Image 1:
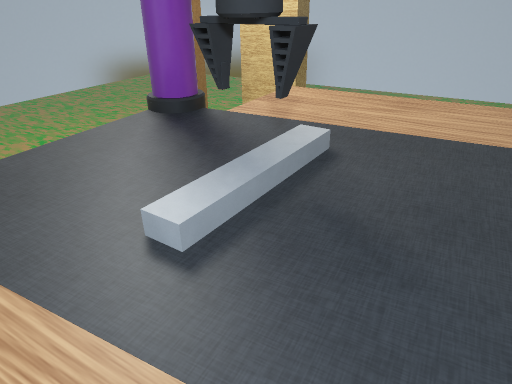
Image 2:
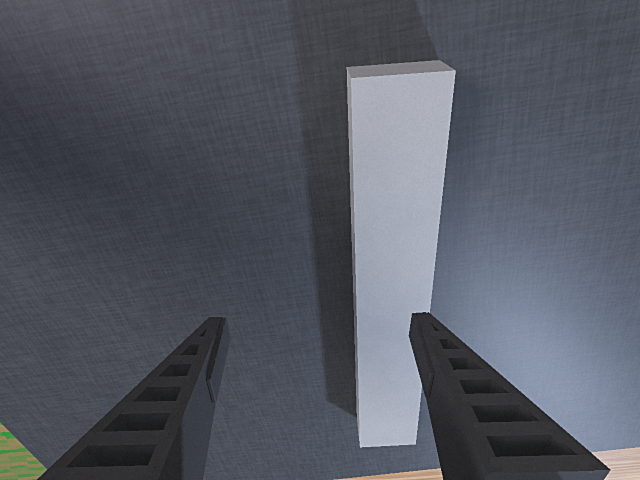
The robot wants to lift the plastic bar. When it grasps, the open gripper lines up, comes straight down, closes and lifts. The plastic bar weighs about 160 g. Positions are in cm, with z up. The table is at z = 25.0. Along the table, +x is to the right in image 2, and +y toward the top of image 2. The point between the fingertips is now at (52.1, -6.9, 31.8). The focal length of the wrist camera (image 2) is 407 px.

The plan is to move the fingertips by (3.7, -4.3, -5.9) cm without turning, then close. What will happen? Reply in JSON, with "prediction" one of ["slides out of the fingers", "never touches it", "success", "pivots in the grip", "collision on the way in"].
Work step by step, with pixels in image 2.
Open fingertips: (328, 304) and (448, 302)
Their height above the table: 0.9 cm
Way in: clear.
The fingers overlap it by 1.2 cm from their tips.
Width at the pads: 3.6 cm
Once gripped, the pads press on it head-on.
Weight: about 160 g
Center of mass: (389, 302), 0.2 cm horizontally from the middle of where it's gripped
The pads can hold that.
Answer: {"prediction": "success"}

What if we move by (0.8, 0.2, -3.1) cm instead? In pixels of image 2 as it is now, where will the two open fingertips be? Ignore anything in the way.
(259, 269) and (413, 266)

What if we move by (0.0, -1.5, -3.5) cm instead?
(246, 295) and (390, 292)

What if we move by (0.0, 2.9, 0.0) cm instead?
(217, 260) and (421, 256)

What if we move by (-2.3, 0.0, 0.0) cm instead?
(162, 328) and (344, 324)

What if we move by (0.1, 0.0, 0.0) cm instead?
(230, 328) and (412, 324)

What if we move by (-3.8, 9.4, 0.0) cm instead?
(2, 22) and (288, 17)

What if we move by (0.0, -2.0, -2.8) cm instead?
(245, 315) and (391, 312)

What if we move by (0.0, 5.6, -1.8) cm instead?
(216, 153) and (419, 149)
